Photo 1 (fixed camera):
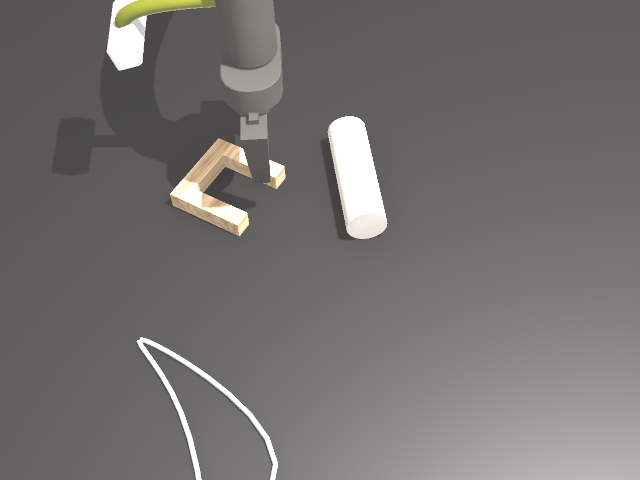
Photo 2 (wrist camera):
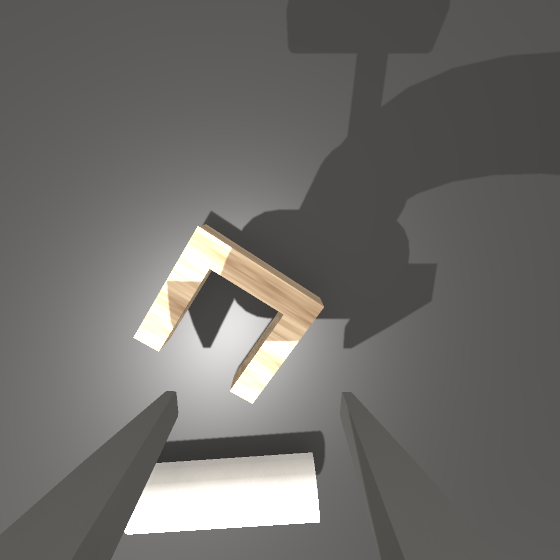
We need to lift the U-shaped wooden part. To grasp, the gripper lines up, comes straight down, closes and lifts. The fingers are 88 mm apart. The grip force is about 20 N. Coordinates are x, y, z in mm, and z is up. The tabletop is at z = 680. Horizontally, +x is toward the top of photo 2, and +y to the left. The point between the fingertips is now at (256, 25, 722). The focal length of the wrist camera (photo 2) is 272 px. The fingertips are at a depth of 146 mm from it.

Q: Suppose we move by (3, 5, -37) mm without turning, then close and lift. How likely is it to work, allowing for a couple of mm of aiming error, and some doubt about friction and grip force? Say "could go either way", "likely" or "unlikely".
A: likely
